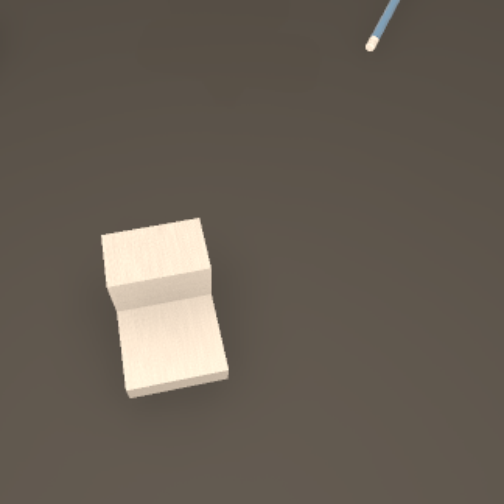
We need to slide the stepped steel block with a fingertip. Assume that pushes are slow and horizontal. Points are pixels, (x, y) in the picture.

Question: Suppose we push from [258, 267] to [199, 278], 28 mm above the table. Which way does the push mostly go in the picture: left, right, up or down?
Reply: left

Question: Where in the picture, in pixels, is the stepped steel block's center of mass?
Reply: [163, 294]

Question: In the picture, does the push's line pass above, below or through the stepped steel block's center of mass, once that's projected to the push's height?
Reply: Through it

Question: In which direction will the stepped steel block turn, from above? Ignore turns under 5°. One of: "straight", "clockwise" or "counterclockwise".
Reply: straight
